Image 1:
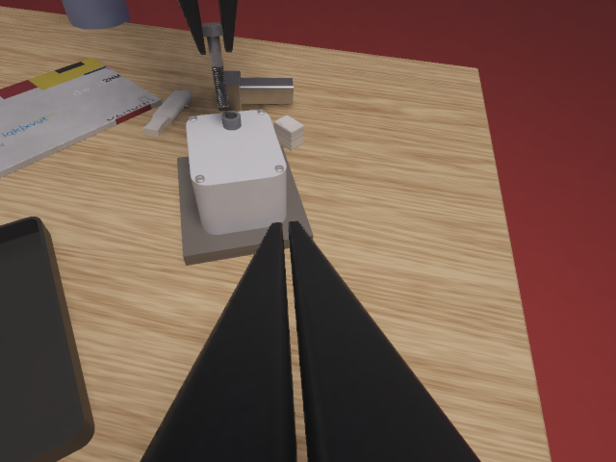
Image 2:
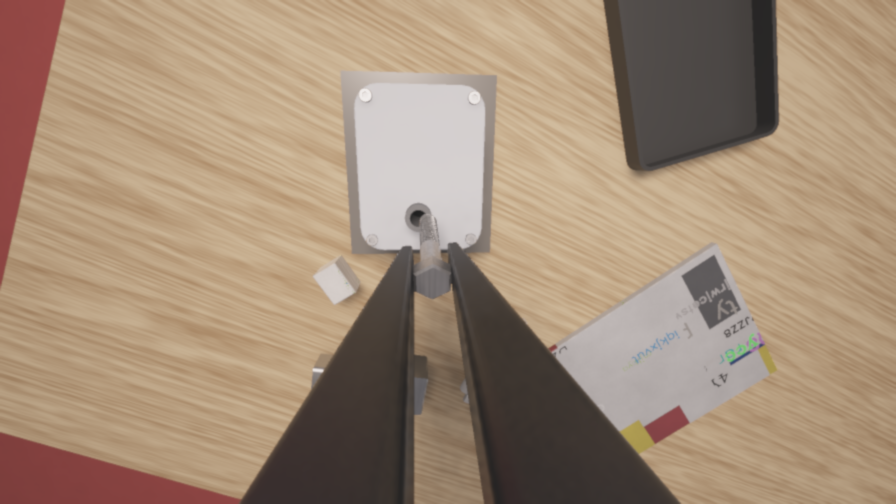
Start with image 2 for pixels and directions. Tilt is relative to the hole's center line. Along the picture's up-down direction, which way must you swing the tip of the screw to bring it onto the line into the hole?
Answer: Downward
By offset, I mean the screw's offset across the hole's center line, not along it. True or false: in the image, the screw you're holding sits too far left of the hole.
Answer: False
